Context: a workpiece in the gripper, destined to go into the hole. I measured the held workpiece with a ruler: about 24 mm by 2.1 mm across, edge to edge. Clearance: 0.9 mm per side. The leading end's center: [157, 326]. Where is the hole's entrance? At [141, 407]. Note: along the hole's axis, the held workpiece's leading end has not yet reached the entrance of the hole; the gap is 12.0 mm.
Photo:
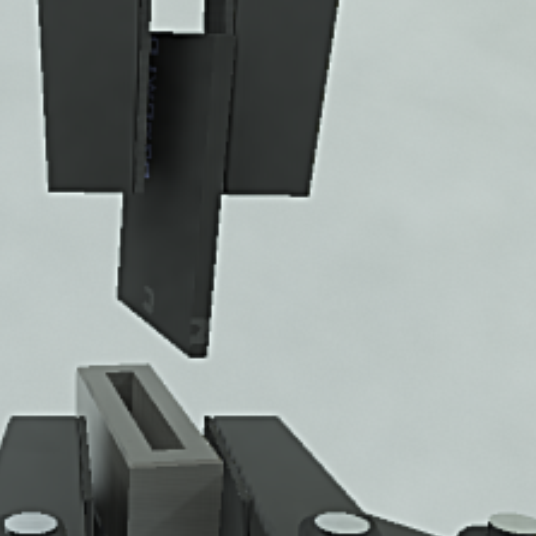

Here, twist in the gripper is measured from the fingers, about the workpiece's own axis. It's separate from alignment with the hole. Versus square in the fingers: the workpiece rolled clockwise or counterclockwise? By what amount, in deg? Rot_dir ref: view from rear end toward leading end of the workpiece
Counterclockwise, 16 deg

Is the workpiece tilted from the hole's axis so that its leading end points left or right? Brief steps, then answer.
Leading end at [157, 326]
30 mm back along its center line: [177, 51]
If it were straight, that would be at [170, 51]
The difference has a component of 8.0 px right
At about 9.59 px/mm, that's 8.0 / 9.59 = 0.8 mm
Its rear end leans asin(0.8 / 30) = 2° that way, so its leading end points left
Final answer: Left

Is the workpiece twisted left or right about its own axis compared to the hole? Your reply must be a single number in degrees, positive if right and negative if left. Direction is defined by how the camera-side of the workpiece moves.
6

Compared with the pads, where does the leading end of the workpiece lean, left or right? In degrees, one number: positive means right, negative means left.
-2

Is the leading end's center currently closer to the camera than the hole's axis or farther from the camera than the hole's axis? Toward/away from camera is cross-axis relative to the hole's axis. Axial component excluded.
Closer

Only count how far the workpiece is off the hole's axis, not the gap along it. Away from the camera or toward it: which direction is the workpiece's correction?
Away from the camera.

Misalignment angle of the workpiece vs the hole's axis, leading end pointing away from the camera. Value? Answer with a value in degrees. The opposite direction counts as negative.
-1

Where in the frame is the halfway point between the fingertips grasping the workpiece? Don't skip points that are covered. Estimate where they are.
[171, 179]

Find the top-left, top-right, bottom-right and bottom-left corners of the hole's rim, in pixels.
[105, 372], [133, 371], [186, 449], [152, 450]

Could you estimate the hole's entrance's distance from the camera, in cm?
12.8 cm

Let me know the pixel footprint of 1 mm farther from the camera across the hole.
3.0

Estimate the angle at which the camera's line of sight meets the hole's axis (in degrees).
69 deg

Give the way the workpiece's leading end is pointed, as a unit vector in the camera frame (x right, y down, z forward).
[-0.04, 0.96, 0.28]

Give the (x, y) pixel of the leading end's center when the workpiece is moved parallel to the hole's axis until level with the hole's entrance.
[153, 424]
